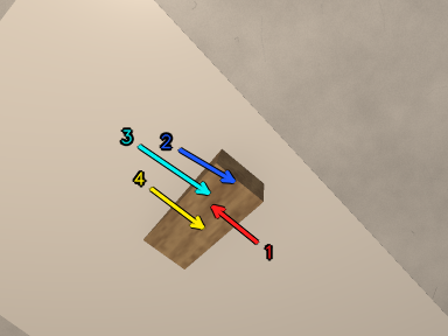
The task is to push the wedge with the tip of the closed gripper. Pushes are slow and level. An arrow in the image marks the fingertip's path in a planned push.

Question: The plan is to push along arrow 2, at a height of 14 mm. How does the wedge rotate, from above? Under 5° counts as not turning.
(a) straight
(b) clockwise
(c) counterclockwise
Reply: b
